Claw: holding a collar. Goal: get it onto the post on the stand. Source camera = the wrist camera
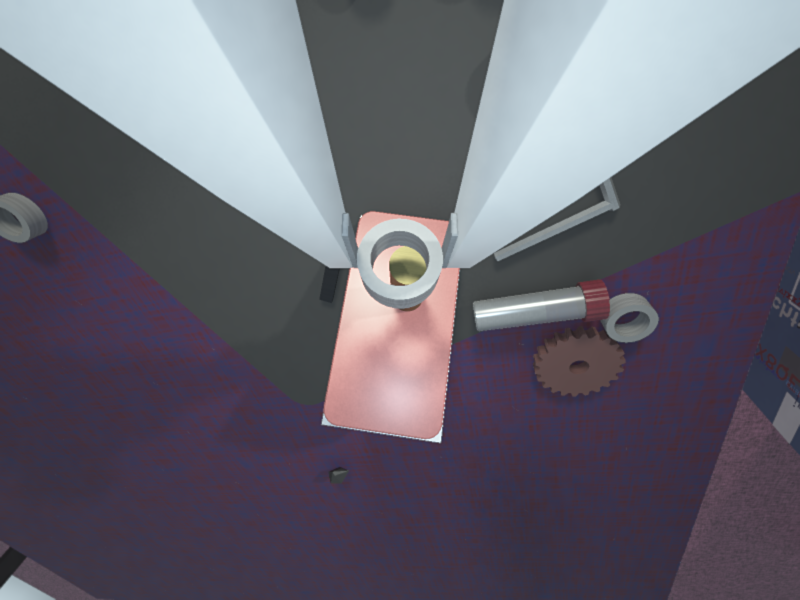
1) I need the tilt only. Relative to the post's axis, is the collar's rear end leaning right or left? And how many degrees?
0°
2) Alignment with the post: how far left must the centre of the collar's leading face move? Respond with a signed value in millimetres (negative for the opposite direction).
-3.6
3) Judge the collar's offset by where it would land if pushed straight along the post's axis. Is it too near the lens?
Yes
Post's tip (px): (409, 264)
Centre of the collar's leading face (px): (399, 270)
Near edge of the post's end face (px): (408, 284)
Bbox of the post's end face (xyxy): [388, 245, 430, 284]
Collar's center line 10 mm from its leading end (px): (399, 260)
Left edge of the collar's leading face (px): (360, 269)
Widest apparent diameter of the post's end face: 42 px
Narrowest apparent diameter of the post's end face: 39 px
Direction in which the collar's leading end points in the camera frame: [0.00, 0.25, 0.97]
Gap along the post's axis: 13.1 mm
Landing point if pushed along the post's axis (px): (399, 281)
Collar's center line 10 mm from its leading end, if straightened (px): (399, 260)
